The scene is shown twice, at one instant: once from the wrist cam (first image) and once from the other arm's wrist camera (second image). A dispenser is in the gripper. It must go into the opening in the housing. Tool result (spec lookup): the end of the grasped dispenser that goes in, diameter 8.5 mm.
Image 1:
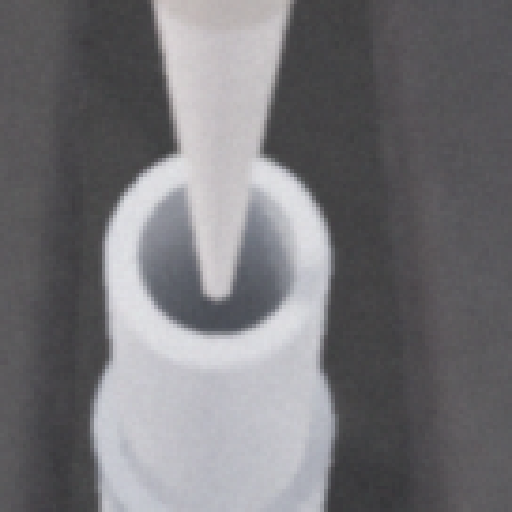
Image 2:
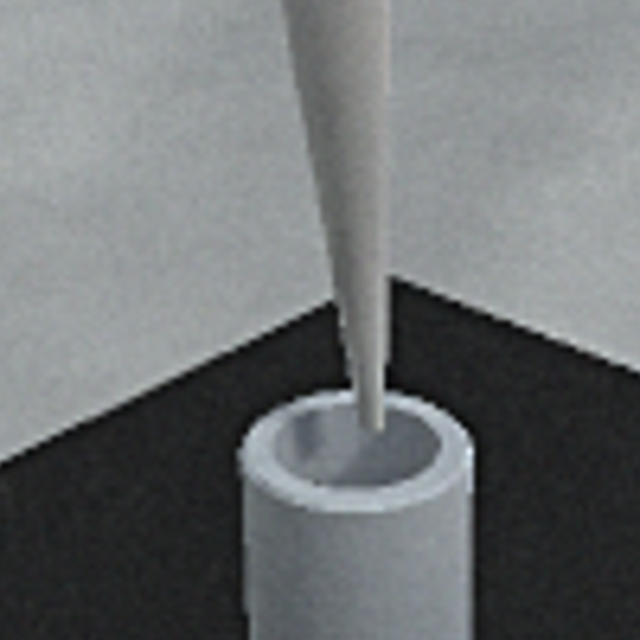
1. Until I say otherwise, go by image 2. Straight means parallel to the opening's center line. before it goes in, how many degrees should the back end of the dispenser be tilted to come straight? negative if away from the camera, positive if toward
-7°

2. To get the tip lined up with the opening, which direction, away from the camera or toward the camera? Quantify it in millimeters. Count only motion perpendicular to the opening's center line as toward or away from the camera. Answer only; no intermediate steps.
2.0 mm toward

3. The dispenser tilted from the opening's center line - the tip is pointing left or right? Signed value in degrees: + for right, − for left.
3

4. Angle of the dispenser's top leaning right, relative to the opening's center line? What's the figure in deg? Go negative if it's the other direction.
-3
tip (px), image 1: [217, 287]
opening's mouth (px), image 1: [218, 255]
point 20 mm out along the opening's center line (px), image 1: [220, 160]
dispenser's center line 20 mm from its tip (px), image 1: [219, 155]
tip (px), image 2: [372, 425]
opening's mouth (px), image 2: [356, 444]
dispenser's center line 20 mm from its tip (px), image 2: [350, 172]
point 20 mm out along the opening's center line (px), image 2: [351, 172]
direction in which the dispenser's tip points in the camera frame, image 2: [0.08, 0.83, 0.55]
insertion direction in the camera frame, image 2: [0.02, 0.89, 0.45]
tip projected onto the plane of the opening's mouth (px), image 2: [372, 429]
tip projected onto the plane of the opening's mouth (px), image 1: [217, 288]
